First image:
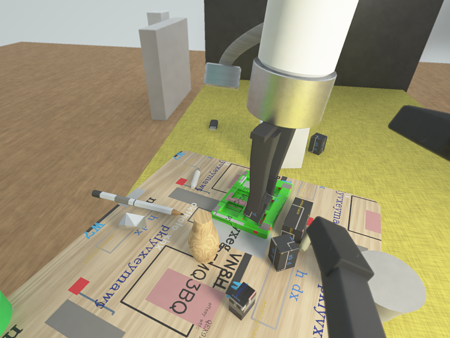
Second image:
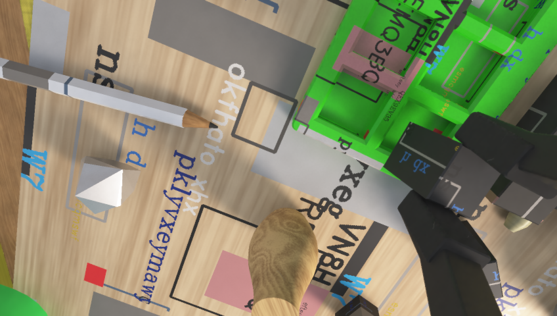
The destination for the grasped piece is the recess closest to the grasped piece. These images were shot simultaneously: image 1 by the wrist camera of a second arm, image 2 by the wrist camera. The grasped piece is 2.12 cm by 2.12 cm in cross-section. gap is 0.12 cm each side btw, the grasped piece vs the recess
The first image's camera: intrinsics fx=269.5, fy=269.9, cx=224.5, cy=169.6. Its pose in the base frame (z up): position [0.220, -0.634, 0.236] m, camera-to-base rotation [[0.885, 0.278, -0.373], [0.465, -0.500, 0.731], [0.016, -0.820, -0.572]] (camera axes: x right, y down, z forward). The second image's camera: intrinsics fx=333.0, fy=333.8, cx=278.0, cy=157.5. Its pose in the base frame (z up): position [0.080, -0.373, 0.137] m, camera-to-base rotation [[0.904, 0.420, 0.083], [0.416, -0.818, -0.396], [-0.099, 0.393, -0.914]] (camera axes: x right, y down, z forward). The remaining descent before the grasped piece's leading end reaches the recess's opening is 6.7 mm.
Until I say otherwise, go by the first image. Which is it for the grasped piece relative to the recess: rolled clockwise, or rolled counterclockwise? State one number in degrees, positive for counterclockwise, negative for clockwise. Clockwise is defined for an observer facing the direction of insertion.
-2.2
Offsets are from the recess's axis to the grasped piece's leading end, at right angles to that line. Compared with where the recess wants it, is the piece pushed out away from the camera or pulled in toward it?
Pulled in
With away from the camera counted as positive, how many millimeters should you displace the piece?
5.3 mm
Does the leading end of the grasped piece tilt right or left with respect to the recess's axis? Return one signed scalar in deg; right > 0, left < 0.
-16.1
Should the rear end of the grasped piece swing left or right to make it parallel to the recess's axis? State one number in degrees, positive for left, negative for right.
16.1
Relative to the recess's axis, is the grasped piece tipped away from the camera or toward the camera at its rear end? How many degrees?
5.2° away
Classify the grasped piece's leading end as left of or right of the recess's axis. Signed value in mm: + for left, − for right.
1.6
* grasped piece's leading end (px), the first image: (253, 214)
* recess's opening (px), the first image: (254, 216)
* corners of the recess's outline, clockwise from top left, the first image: (249, 207), (266, 213), (259, 225), (241, 218)
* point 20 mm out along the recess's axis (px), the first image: (255, 204)
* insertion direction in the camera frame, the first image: [-0.02, 0.82, 0.57]
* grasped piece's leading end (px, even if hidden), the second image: (414, 153)
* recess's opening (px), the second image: (417, 137)
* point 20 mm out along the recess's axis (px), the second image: (432, 154)
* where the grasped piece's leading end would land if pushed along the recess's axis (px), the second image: (410, 147)
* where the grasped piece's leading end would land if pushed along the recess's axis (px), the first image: (252, 218)
